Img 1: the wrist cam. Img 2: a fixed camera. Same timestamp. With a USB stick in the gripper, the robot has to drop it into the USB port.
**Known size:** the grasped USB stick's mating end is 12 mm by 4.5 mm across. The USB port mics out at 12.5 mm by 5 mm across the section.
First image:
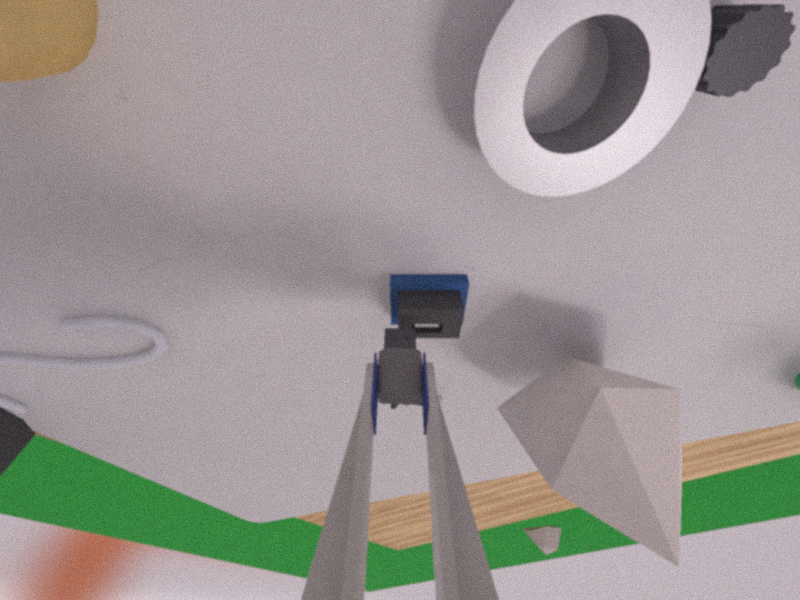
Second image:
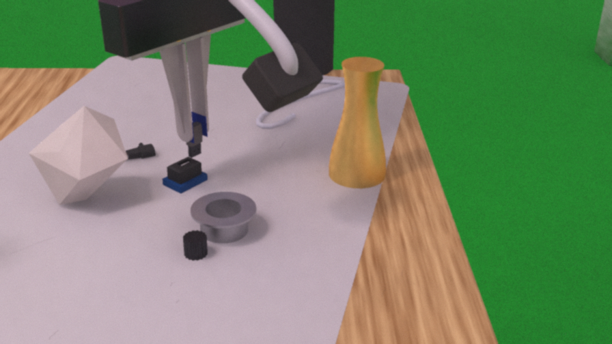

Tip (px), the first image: (400, 331)
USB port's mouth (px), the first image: (426, 328)
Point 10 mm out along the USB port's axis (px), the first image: (428, 347)
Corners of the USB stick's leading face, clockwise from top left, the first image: (384, 327), (415, 327), (415, 336), (384, 335)
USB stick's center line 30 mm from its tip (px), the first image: (399, 397)
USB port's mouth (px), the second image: (184, 162)
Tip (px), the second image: (194, 154)
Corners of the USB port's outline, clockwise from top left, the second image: (177, 164), (187, 159), (191, 160), (181, 165)
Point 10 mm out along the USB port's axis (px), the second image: (183, 152)
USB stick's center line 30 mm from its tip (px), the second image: (193, 125)
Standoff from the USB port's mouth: 4 mm
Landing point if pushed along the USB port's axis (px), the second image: (195, 159)
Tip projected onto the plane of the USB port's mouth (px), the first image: (400, 324)
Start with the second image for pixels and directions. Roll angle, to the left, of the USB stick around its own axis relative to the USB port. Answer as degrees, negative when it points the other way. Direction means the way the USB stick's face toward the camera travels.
0
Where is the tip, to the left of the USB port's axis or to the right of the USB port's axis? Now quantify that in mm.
Right, 10 mm
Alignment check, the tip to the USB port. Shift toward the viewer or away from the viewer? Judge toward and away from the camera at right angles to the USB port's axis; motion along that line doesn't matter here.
Toward
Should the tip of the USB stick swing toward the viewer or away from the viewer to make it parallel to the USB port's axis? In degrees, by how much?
Toward, 1°
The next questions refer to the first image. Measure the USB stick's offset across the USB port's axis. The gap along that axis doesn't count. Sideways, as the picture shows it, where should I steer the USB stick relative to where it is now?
Further right
